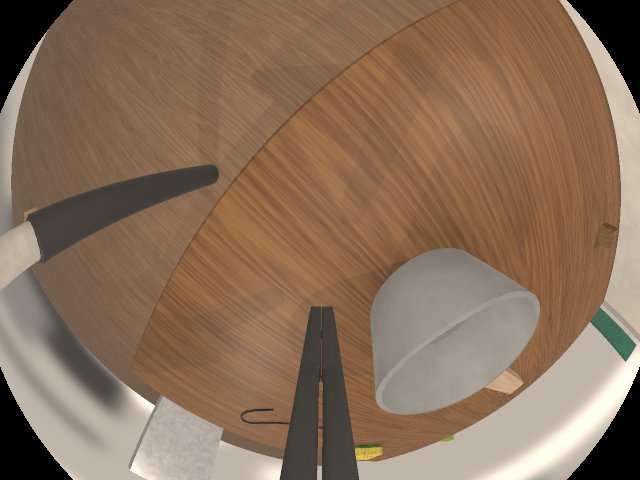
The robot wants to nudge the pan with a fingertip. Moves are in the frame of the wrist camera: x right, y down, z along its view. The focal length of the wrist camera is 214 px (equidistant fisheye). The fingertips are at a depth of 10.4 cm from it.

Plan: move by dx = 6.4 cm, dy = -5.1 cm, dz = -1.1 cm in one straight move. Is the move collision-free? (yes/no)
yes

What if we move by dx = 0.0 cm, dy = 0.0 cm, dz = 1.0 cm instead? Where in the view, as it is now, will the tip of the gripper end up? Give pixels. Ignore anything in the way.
(321, 309)
